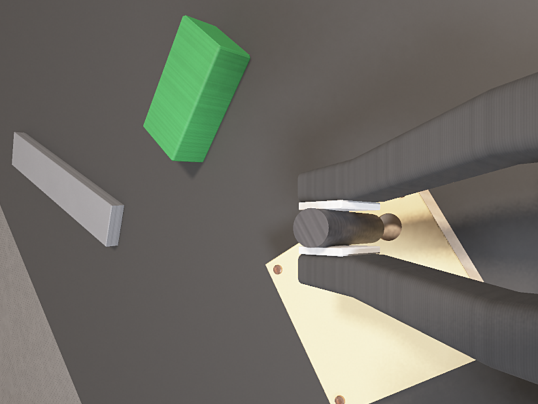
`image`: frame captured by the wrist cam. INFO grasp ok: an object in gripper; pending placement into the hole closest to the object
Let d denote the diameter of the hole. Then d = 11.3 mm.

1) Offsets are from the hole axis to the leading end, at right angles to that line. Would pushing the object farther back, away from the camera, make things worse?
Yes

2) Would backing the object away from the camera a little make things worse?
Yes

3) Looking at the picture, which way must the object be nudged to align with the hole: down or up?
Up

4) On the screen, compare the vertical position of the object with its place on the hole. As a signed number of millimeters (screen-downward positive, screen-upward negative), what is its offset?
+1.0 mm

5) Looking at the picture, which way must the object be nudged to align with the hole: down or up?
Up
